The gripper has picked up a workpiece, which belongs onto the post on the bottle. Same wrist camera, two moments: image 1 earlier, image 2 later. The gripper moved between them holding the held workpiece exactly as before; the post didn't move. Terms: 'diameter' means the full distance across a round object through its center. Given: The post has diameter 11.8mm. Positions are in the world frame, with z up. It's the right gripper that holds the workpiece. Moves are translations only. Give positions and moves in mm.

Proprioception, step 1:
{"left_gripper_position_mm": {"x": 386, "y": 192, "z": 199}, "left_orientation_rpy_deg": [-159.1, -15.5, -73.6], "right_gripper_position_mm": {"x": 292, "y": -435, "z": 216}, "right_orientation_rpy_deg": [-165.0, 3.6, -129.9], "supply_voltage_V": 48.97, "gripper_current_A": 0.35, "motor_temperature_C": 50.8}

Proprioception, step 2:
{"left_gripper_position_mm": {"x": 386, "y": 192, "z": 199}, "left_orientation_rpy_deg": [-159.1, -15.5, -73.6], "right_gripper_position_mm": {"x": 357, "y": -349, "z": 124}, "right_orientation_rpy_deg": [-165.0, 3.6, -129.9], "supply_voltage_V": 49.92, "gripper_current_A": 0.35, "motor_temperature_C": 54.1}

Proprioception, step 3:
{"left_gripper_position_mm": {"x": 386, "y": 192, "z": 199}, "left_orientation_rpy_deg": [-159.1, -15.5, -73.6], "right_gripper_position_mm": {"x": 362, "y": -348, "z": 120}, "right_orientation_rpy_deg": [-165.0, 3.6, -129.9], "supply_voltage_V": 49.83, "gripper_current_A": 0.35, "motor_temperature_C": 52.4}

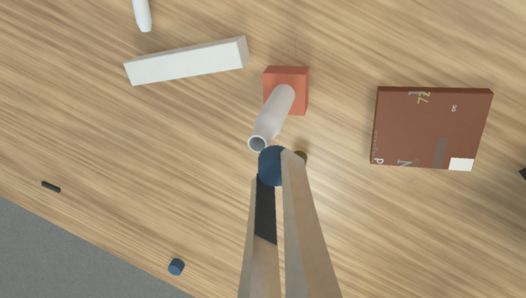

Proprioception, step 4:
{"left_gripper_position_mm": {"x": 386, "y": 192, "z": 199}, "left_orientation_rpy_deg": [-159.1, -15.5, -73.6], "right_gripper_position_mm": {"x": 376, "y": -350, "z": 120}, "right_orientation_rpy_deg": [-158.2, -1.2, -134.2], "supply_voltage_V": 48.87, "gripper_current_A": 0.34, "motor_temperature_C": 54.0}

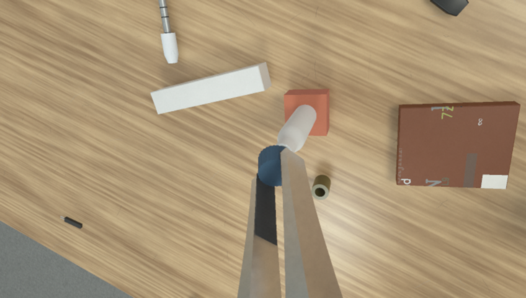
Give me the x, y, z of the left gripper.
{"x": 386, "y": 192, "z": 199}
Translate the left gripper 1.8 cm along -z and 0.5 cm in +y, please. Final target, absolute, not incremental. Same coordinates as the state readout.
{"x": 386, "y": 197, "z": 181}
